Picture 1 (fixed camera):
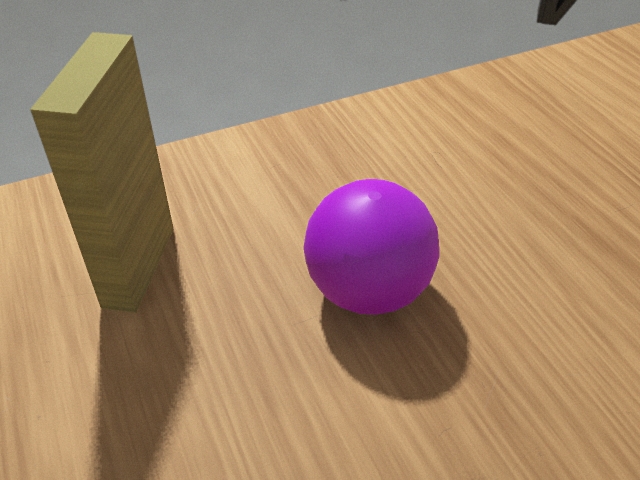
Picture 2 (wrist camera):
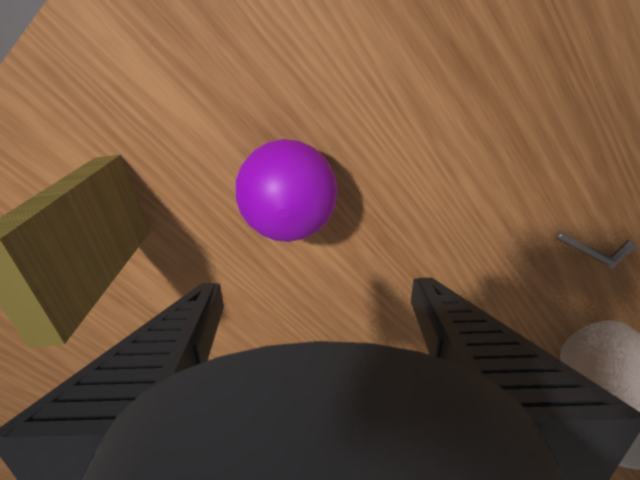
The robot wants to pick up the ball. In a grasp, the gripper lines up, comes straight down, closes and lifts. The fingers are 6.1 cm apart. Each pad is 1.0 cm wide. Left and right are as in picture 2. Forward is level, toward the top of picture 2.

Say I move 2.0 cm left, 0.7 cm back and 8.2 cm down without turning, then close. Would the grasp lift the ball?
No

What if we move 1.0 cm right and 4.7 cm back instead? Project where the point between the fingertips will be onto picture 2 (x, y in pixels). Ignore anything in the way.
[344, 389]

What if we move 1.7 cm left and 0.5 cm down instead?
[267, 284]

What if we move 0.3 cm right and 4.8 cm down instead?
[322, 222]

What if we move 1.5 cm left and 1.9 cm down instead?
[274, 261]

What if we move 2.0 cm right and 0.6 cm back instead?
[377, 305]

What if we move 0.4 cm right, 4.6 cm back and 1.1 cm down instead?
[326, 366]

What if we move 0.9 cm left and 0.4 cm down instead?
[289, 284]

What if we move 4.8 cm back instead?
[317, 392]
